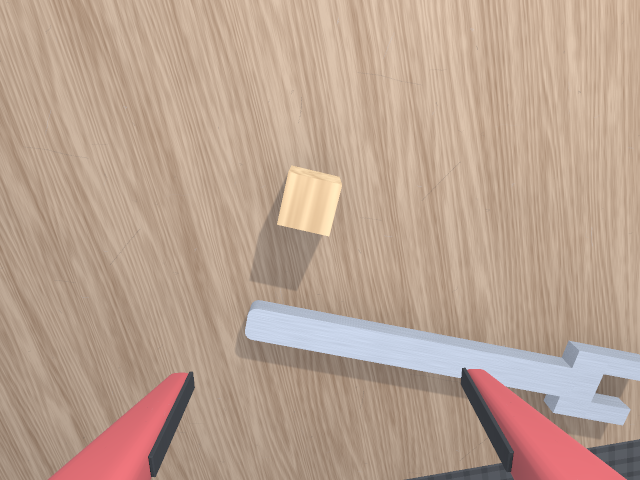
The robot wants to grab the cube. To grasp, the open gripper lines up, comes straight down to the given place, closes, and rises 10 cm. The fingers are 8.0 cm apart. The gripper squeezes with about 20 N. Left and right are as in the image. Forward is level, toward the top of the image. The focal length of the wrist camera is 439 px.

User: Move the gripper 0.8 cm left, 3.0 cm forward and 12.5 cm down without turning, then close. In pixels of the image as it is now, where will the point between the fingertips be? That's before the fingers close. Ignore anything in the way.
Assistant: [308, 198]

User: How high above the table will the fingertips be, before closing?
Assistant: 0.7 cm

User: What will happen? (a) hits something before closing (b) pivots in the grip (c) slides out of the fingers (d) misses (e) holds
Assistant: e
